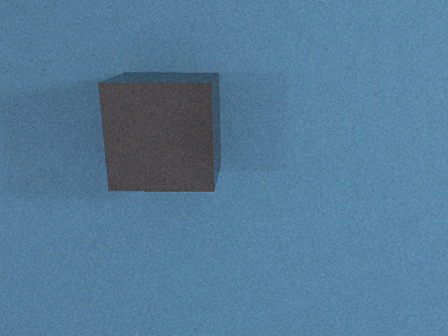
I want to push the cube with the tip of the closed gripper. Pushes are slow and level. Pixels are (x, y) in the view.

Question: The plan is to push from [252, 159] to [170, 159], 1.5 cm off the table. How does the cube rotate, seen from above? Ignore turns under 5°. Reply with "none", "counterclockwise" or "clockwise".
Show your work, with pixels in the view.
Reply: In the view, it goes mostly left.
The center of mass is at [166, 128]. Projected to the push's height, it's at [169, 125].
The push's line passes below the center of mass.
Pushing left, below the center of mass, turns it clockwise.
Answer: clockwise
